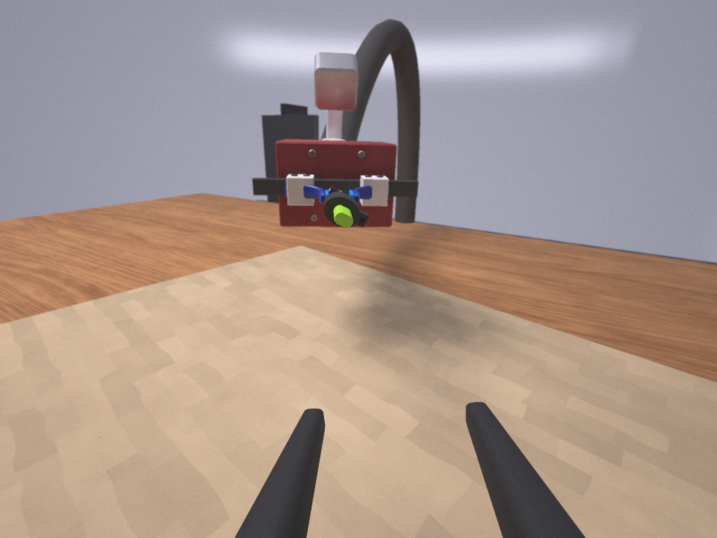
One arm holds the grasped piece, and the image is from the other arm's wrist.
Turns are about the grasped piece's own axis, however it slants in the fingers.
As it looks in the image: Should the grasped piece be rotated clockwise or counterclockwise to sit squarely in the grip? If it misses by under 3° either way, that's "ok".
Counterclockwise
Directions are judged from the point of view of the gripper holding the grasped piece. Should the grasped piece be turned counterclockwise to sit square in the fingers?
No
